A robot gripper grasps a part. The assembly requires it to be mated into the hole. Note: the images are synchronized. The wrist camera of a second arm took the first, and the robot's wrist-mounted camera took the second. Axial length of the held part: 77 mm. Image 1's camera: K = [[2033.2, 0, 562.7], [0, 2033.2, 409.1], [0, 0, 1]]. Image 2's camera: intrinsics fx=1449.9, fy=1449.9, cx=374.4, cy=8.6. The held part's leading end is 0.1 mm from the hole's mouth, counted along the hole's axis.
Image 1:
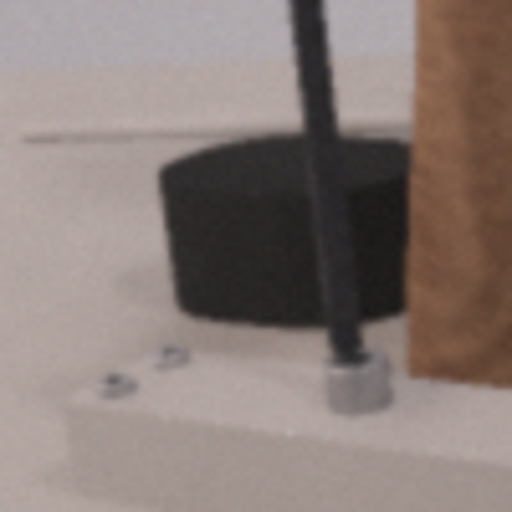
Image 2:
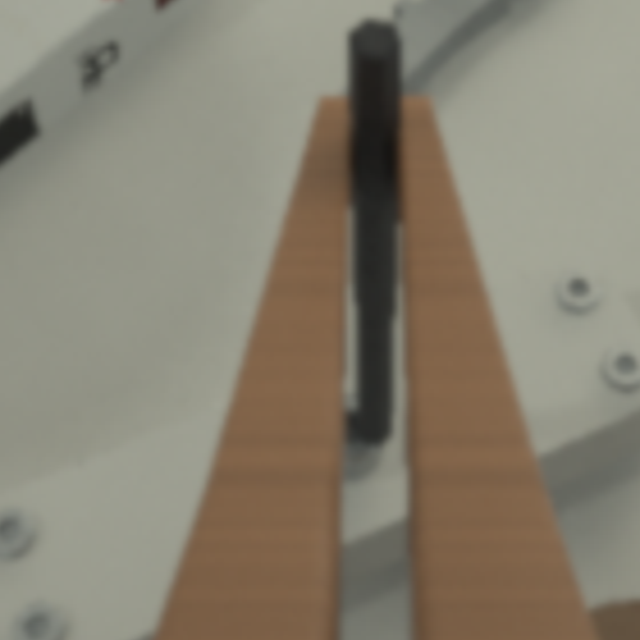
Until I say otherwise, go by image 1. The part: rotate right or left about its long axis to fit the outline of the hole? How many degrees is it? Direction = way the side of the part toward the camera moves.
Unclear from this view: somewhere between 17° left and 12° right. A closer look or another angle would help.

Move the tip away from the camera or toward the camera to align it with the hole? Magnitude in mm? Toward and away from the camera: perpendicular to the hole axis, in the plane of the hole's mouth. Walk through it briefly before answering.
Image 1: tip at (346, 349), hole at (355, 358)
Image 2: tip at (374, 431), hole at (346, 426)
Let g be the gap along the axis, d the offset away from image 1's camera, and s the offset to the right in image 1
s ≈ -1.1 mm
In image 1 it looks 1.3 mm out along the axis: 0.94 g + 0.33 d = 1.3
In image 2 it looks 3.5 mm across the axis (right is positive): 0.85 d - 0.53 s = 3.5
Solving: g = 0.2 mm, d = 3.4 mm
=> 3.4 mm toward

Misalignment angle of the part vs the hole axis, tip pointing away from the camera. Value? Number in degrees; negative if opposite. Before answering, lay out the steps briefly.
If it were straight, the part would be seen about 71° from end-on
It's seen about 71° from end-on
Its upper end leans 71 - 71 = 0°
=> 0
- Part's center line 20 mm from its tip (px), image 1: (330, 208)
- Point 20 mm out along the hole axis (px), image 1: (339, 215)
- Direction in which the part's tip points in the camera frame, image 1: [0.07, 0.93, 0.36]
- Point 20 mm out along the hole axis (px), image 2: (343, 351)
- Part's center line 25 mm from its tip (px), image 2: (374, 335)
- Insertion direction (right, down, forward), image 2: [0.00, 0.64, 0.77]
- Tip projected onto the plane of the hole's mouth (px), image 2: (374, 431)
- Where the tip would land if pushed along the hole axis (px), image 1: (346, 351)
